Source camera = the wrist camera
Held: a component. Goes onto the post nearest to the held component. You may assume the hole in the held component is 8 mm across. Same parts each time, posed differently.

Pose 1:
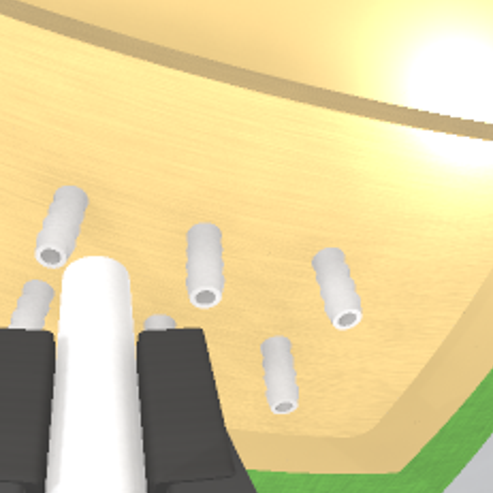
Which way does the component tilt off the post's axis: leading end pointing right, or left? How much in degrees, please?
8° left
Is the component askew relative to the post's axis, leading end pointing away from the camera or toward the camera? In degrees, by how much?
2° away
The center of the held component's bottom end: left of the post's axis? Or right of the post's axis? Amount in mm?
9 mm right

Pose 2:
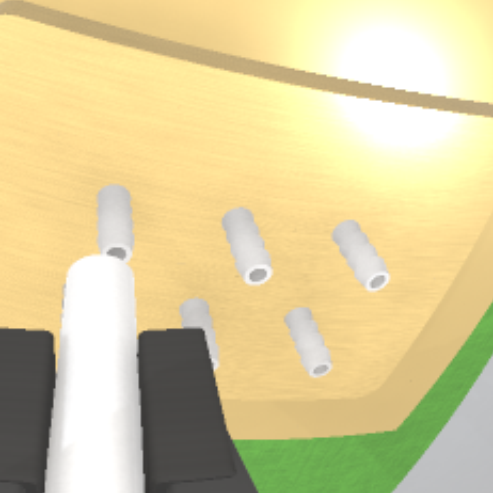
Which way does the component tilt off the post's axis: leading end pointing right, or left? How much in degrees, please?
1° right
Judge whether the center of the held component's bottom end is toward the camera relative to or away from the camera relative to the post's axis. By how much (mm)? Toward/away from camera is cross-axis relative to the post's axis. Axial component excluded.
3 mm toward
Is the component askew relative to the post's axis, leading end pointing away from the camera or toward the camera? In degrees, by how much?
0°
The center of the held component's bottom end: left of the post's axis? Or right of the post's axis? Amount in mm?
3 mm left

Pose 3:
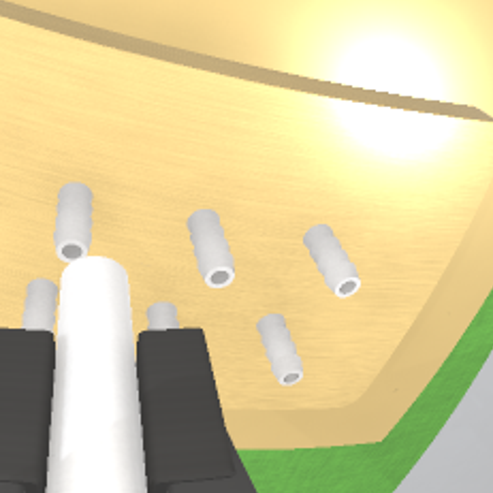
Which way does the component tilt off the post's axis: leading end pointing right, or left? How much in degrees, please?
0°
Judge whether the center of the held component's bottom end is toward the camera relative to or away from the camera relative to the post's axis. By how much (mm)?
0 mm
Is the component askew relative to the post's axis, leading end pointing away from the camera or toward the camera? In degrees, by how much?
0°
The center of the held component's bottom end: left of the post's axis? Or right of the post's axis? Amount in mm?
4 mm right

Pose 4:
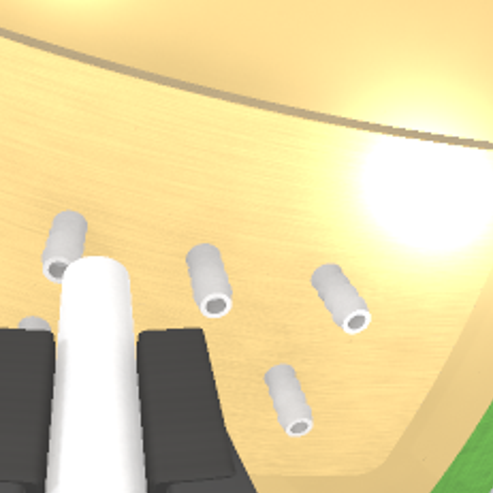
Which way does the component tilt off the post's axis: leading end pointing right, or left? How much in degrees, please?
5° left
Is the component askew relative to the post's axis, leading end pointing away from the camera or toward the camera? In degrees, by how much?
10° toward
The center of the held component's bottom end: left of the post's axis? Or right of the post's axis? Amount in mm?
7 mm right

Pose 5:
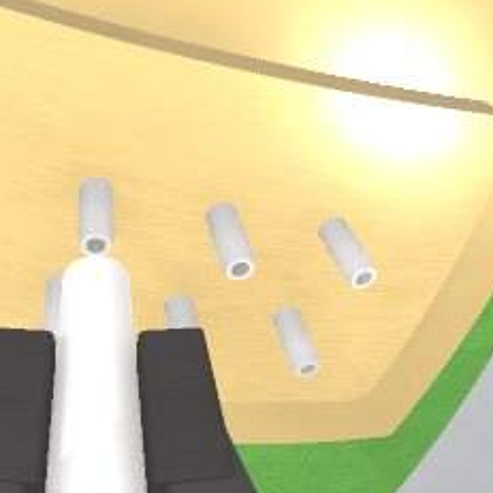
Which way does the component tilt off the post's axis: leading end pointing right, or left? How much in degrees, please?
0°
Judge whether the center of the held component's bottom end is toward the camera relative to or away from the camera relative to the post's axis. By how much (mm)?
0 mm
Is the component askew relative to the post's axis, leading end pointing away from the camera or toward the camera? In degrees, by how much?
0°
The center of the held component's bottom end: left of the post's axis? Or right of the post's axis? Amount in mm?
0 mm

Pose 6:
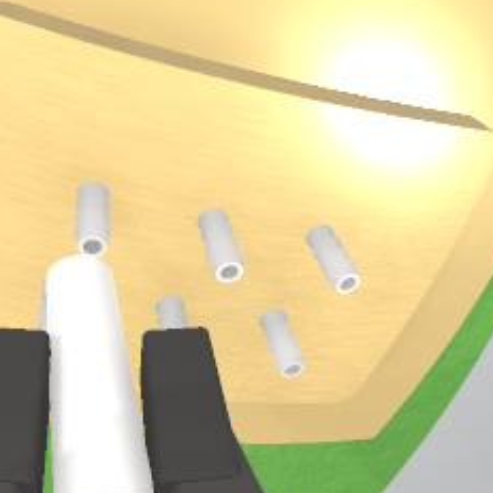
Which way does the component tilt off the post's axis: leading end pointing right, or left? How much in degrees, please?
5° left
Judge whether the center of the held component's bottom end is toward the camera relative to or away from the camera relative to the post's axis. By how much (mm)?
4 mm toward
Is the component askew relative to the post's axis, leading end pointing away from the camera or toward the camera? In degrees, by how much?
1° toward
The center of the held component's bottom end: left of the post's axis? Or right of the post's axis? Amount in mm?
2 mm left

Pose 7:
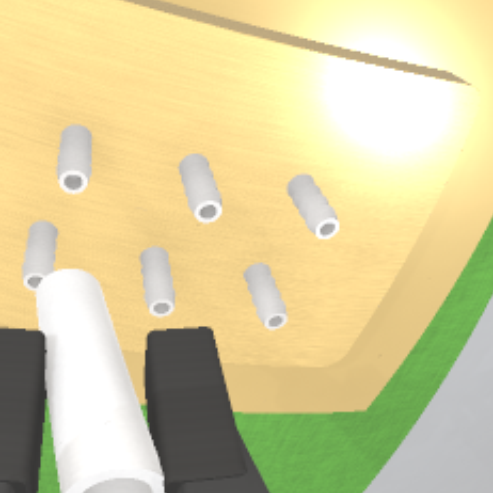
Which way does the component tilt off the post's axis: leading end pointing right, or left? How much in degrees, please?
8° left
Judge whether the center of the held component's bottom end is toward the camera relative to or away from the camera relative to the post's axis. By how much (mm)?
10 mm away
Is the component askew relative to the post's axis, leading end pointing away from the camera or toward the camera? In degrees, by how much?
10° away

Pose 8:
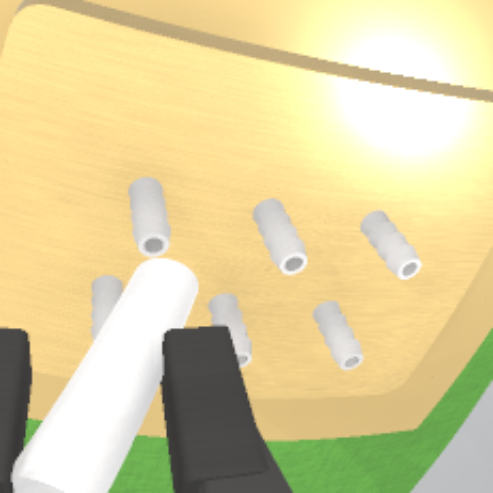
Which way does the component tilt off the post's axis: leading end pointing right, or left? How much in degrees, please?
21° right
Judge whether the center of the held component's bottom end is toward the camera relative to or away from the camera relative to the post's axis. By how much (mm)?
1 mm away
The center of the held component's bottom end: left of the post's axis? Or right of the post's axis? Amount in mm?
1 mm right
